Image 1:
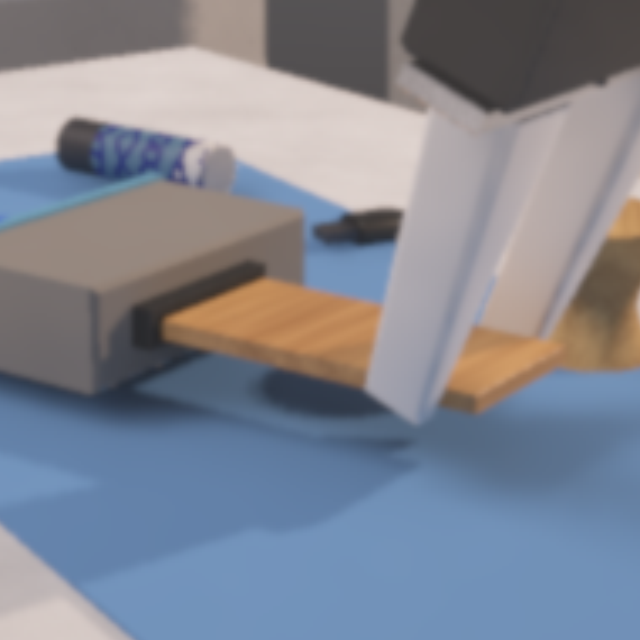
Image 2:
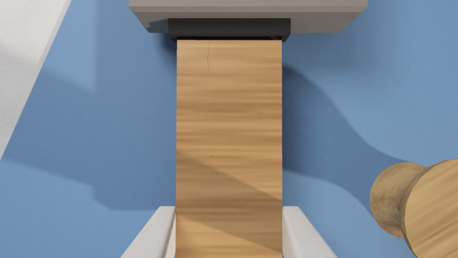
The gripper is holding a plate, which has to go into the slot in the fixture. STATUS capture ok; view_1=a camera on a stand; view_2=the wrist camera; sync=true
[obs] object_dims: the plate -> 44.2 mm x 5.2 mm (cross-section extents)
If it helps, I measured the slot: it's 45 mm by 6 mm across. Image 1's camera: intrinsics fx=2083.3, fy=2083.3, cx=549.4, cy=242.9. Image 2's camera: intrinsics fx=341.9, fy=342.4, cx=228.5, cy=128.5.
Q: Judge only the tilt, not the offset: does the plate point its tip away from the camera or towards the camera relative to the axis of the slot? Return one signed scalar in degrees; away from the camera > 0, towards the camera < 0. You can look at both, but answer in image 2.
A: 0
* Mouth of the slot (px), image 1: x=211, y=306
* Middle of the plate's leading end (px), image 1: x=215, y=307
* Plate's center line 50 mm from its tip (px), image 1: x=365, y=342
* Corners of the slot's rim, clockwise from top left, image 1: x=157, y=317, x=261, y=275, x=261, y=295, x=157, y=339
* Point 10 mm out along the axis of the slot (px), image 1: x=240, y=313
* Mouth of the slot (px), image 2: x=229, y=38
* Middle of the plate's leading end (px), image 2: x=229, y=41
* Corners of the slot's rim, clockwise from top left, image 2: x=175, y=36, x=282, y=36, x=280, y=40, x=178, y=40
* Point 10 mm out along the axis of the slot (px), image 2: x=229, y=61
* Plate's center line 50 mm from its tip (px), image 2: x=229, y=158
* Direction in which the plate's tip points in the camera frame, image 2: [0.00, -1.00, 0.03]
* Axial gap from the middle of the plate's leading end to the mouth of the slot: 0.1 cm
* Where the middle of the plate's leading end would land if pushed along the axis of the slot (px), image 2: x=229, y=38
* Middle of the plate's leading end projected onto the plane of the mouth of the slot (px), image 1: x=211, y=306
